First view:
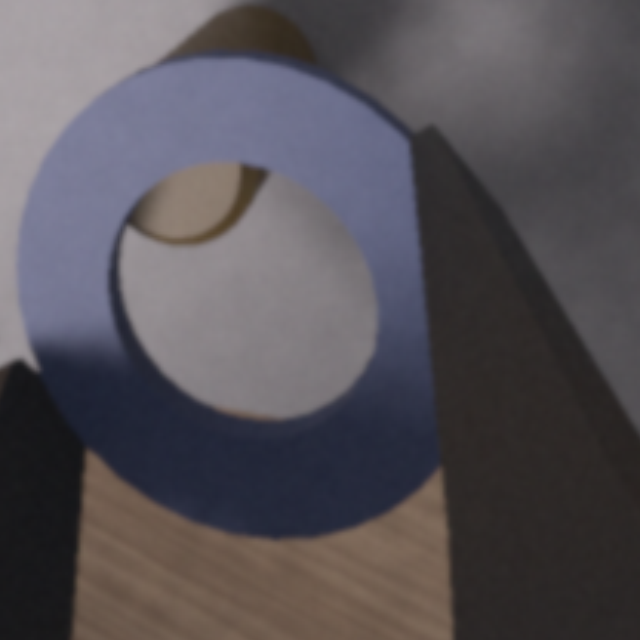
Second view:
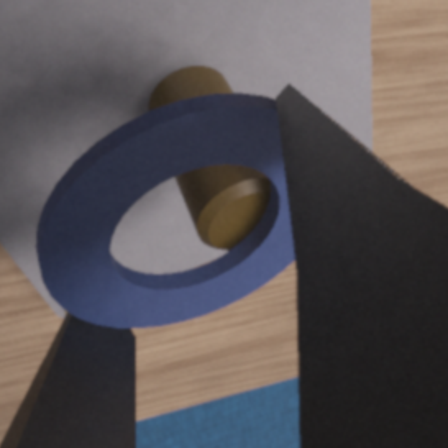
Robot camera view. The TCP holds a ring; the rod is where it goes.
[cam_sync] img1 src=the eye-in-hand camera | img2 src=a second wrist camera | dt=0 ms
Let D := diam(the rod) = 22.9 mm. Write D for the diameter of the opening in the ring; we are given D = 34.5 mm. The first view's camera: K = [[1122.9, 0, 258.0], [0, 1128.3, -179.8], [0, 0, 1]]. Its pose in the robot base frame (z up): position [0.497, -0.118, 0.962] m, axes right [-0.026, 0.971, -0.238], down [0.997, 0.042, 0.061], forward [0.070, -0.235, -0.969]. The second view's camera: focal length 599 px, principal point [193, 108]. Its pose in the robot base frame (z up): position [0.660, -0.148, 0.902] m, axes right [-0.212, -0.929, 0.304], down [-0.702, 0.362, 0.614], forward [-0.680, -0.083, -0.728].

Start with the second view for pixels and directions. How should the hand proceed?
Shift the ring 10.4 mm right and 13.8 mm away from the camera. Then guide it straight on.
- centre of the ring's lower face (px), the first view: [247, 285]
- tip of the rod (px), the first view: [169, 166]
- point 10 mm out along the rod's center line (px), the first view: [143, 196]
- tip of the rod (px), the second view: [249, 222]
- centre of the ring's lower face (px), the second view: [191, 216]
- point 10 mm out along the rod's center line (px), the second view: [267, 259]
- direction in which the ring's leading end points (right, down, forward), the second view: [-0.33, -0.60, 0.73]
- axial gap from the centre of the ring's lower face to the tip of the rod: 2.5 mm
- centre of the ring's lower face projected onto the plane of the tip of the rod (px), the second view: [187, 206]
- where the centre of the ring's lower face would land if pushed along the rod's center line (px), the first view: [252, 276]
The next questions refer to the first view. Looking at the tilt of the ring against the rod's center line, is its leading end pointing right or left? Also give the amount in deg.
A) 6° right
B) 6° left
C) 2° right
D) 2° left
C
